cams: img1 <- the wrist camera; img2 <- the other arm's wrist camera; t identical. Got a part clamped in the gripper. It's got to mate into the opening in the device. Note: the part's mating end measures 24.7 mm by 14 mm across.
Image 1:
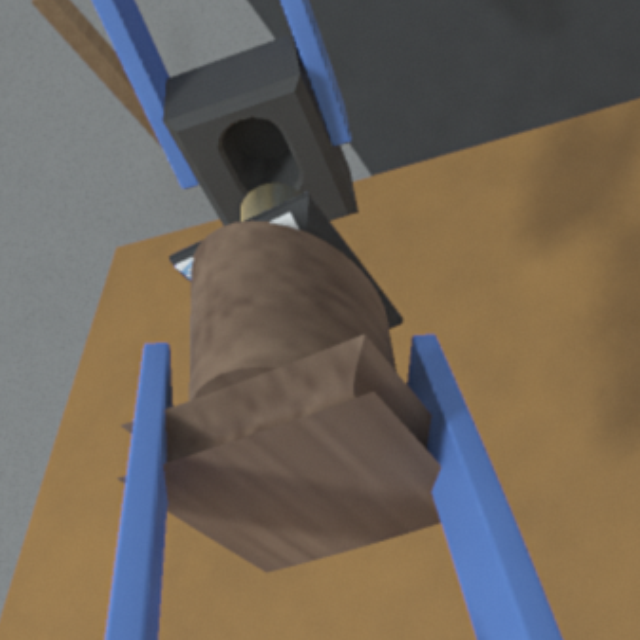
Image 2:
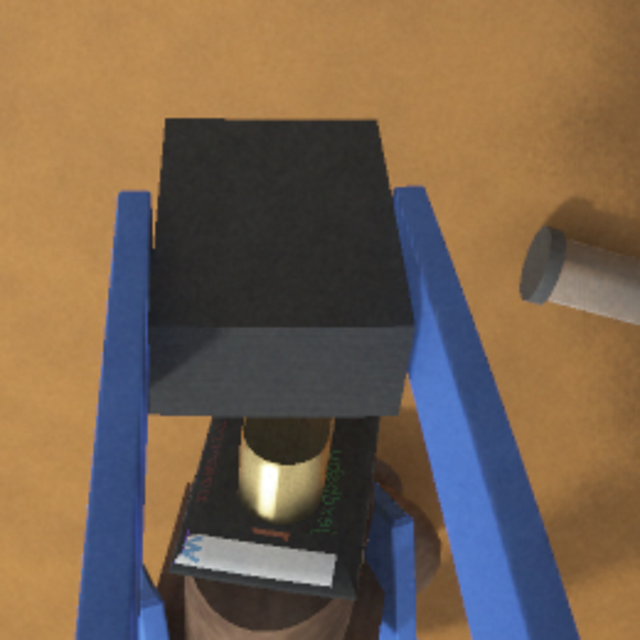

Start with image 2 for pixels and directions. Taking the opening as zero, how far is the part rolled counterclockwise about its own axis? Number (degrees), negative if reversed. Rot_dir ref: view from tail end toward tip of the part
10
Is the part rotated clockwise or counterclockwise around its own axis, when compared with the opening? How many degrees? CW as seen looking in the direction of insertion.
10° counterclockwise
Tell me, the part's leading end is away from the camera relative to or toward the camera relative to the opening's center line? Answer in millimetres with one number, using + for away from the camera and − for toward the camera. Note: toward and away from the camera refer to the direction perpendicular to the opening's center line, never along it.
2.4
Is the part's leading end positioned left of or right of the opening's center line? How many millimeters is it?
3.5 mm right
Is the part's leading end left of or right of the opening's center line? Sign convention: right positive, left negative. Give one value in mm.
3.5
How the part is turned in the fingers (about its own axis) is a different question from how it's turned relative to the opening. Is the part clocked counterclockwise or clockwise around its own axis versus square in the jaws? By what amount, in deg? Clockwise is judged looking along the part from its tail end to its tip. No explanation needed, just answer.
32° counterclockwise
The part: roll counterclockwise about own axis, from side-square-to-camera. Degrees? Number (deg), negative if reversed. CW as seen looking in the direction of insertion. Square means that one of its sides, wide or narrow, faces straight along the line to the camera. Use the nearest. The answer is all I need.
4
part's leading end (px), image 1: (285, 220)
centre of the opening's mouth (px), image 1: (261, 161)
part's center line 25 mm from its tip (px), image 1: (294, 309)
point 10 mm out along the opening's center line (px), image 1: (264, 190)
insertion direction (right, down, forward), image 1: [0.02, -0.66, 0.75]
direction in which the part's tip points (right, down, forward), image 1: [0.02, -0.66, 0.75]
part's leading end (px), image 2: (291, 408)
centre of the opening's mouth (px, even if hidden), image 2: (274, 333)
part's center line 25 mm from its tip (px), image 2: (281, 499)
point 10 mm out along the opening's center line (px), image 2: (270, 378)
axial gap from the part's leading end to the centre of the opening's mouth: 19.3 mm
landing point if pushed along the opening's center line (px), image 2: (299, 323)
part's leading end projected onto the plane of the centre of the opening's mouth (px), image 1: (279, 163)
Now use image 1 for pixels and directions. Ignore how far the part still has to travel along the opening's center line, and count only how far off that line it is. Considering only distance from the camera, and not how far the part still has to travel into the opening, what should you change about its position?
Move it closer to the camera
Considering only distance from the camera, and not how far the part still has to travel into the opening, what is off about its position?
It is too far from the camera
